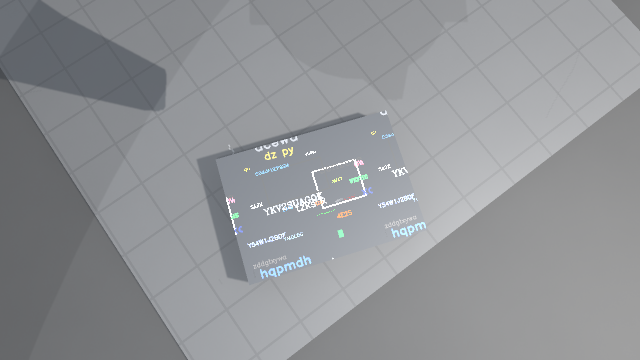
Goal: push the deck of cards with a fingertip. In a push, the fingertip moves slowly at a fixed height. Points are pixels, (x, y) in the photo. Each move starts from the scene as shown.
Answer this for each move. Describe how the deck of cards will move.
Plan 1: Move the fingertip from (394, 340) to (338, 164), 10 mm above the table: It slides, and turns counterclockwise by about 40° (seen from above).
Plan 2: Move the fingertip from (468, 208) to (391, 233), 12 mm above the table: It slides, and turns clockwise by about 15° (seen from above).
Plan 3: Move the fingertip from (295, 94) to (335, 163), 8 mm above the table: It slides, and turns clockwise by about 20° (seen from above).
